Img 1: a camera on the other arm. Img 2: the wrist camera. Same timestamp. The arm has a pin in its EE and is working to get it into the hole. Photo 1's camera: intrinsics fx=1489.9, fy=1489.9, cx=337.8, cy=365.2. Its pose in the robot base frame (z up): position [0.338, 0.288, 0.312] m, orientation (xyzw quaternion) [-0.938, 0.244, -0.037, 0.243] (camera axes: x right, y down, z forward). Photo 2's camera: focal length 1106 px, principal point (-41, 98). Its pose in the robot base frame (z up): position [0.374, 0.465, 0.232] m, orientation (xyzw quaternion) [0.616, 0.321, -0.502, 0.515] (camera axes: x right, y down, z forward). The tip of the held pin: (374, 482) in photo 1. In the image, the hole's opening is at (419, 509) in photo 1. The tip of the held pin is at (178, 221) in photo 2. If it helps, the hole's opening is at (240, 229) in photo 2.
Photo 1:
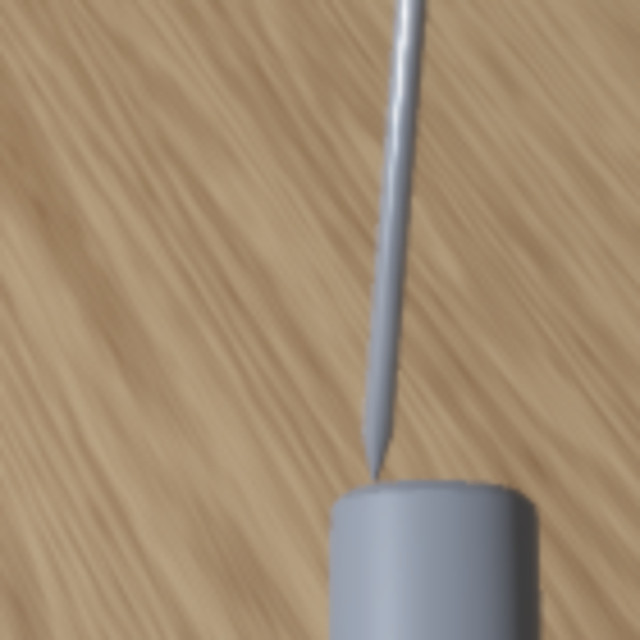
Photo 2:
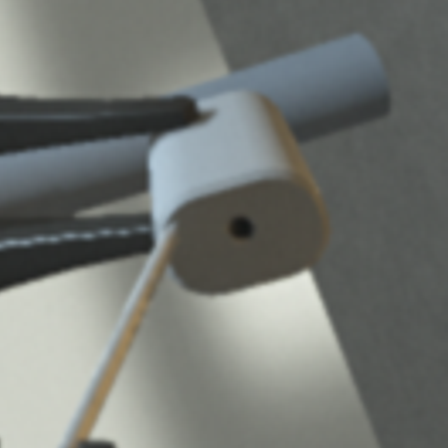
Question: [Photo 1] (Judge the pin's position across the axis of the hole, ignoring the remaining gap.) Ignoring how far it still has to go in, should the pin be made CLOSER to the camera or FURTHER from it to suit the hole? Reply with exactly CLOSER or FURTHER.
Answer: FURTHER
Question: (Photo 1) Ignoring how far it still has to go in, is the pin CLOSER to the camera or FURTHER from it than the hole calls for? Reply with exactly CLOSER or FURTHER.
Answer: CLOSER
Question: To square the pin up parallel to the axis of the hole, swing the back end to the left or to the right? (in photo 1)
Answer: left
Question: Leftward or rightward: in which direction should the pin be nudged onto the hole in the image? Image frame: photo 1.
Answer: Rightward
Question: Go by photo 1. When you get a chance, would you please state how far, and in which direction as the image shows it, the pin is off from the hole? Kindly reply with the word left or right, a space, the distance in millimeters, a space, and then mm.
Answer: left 3.3 mm
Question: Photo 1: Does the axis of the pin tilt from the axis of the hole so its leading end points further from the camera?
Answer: yes
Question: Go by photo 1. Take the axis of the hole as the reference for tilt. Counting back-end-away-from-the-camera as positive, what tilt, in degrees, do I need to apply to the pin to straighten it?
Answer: 18.5 degrees
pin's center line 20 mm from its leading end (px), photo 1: (396, 198)
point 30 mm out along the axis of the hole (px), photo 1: (417, 145)
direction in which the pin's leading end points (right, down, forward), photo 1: [-0.08, 1.00, 0.02]
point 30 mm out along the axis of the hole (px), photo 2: (272, 349)
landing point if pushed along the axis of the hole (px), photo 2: (177, 220)
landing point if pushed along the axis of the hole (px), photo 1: (374, 489)
